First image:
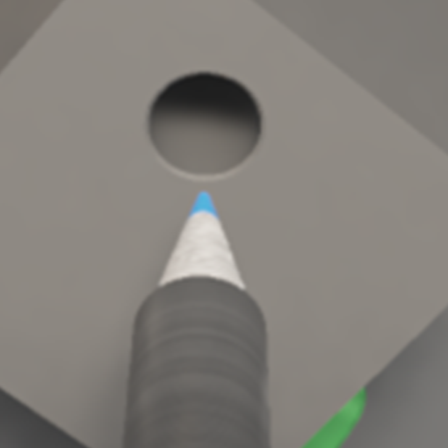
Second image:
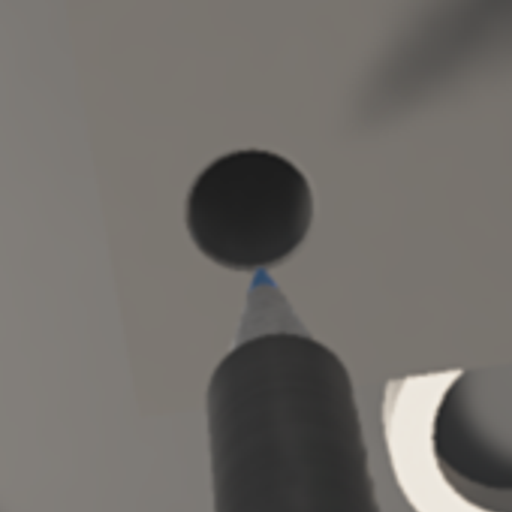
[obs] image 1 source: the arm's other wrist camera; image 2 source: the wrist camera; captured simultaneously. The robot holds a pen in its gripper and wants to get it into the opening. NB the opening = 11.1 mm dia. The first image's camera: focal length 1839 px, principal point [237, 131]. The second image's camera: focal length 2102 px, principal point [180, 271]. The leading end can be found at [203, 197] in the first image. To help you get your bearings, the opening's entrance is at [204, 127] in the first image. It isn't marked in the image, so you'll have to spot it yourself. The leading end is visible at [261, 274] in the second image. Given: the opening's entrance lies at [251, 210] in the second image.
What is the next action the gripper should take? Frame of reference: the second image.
It's lined up and straight, so guide it straight in.
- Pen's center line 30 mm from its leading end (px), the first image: [198, 380]
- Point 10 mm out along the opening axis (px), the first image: [203, 173]
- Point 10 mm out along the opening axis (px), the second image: [258, 252]
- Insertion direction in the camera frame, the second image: [-0.02, -0.38, 0.92]
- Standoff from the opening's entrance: 14.9 mm
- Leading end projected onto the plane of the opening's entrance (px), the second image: [251, 209]
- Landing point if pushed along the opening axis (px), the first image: [205, 127]
